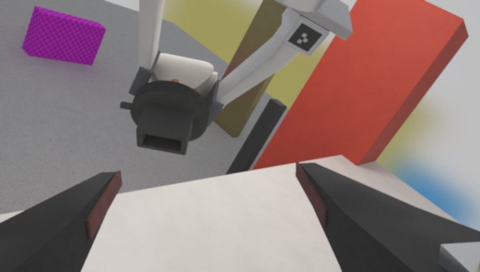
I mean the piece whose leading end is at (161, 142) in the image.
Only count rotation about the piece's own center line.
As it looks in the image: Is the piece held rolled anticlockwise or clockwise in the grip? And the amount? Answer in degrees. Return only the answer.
Anticlockwise, 19 degrees
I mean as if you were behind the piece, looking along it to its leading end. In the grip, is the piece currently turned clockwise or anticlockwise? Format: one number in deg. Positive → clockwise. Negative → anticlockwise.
19
